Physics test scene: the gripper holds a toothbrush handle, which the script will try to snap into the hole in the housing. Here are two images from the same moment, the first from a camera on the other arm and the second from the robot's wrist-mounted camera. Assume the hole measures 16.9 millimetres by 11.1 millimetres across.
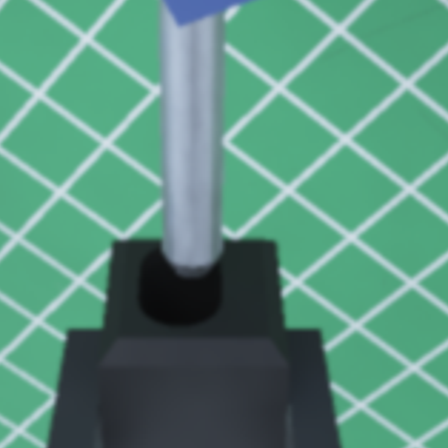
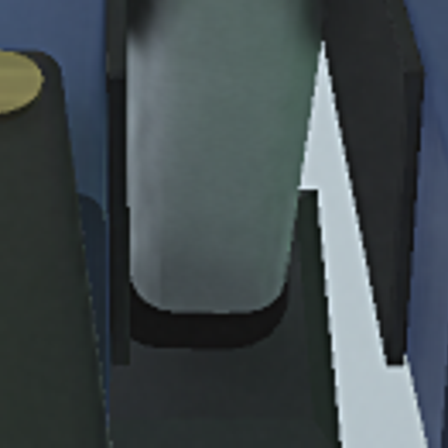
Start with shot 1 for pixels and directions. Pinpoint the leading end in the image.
(192, 257)
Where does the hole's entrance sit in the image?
(180, 282)
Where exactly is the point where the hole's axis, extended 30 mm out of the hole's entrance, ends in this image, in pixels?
(178, 87)
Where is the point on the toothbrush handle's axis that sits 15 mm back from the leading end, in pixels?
(192, 162)
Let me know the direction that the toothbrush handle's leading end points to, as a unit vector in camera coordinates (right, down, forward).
[0.00, 0.87, 0.50]
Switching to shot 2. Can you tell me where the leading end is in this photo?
(206, 286)
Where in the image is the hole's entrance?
(194, 284)
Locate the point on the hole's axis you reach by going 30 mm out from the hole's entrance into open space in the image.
(204, 119)
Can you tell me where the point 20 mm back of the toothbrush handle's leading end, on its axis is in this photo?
(214, 178)
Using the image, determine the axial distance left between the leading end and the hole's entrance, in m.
0.004
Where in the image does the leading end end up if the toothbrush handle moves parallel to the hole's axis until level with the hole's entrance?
(205, 303)
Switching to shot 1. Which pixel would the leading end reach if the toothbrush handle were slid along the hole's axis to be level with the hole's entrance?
(192, 278)
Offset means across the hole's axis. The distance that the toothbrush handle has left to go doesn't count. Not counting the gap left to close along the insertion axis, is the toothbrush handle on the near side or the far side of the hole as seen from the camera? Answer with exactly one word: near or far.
far
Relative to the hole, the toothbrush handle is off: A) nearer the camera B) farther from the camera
B
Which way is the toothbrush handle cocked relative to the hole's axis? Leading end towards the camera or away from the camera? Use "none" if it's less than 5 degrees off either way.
none
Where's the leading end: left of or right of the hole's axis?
right
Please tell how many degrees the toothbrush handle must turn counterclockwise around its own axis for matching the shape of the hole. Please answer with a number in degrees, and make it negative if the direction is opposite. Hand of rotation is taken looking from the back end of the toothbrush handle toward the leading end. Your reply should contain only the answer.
0
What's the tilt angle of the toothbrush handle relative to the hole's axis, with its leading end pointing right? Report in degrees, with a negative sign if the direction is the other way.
0
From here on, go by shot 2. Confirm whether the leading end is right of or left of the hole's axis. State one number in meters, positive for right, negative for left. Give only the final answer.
0.001
